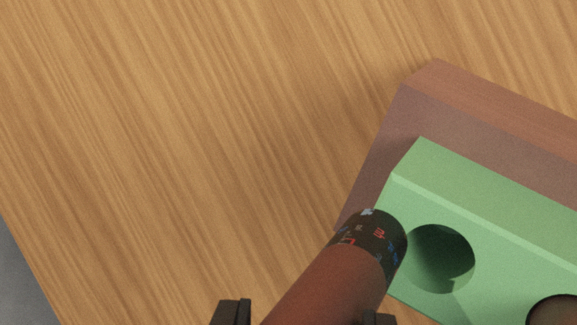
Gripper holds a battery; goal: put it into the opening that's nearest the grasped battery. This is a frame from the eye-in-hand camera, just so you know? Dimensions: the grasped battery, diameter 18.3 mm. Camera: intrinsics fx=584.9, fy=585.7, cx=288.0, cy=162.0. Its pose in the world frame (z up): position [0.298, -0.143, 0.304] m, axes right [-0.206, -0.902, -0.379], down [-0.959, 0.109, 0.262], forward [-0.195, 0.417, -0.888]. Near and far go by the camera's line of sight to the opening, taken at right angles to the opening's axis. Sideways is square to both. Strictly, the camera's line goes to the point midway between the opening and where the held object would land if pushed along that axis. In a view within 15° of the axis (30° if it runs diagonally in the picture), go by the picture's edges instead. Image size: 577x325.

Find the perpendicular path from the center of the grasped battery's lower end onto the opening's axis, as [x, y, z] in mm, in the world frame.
[-8.2, -14.8, 0.0]

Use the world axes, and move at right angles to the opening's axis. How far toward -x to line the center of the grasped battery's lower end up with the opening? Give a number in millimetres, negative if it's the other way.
+8.2

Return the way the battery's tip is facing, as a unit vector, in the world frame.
[-0.01, 0.00, -1.00]

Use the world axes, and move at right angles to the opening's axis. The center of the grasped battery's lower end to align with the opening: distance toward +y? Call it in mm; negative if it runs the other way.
-14.8

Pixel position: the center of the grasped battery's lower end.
[374, 239]

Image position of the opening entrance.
[436, 259]

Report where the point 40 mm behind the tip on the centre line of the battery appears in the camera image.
[327, 310]

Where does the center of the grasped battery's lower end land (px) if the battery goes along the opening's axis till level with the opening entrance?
[378, 234]

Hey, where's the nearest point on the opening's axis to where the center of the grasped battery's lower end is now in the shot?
[433, 265]
